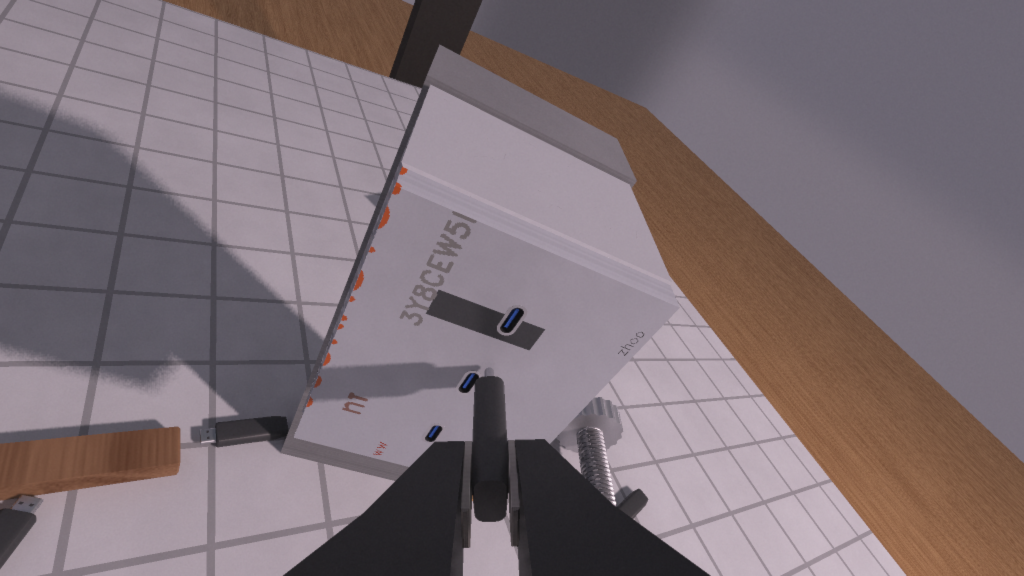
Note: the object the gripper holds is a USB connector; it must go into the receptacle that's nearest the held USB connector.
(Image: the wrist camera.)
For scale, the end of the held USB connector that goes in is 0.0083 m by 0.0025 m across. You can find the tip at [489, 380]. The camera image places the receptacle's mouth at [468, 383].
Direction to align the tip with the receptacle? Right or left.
Left

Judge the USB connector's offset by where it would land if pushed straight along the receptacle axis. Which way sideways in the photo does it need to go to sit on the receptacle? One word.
left

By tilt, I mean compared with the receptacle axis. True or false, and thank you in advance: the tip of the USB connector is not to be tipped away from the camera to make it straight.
True

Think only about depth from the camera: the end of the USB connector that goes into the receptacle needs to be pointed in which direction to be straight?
Toward the camera
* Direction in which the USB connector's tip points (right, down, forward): [-0.05, -0.39, 0.92]

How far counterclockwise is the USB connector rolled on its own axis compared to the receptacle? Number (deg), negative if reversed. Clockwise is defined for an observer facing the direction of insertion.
26
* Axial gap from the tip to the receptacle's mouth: 2.4 mm
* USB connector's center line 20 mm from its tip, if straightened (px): [487, 445]
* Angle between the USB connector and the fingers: 0°

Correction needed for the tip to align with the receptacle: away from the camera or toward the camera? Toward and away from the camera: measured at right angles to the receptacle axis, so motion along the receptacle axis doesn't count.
Away

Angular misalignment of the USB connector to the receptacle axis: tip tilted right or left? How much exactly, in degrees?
1° left

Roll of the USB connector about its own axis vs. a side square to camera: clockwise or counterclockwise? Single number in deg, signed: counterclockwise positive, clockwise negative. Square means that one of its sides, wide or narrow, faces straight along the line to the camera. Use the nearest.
0
